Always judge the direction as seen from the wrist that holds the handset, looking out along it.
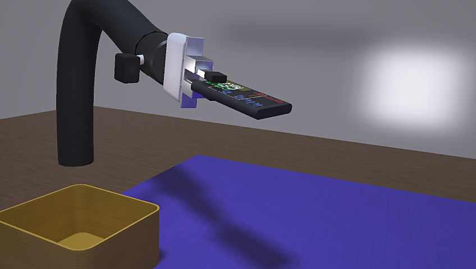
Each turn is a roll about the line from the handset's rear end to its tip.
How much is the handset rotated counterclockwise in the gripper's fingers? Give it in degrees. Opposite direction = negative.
-4
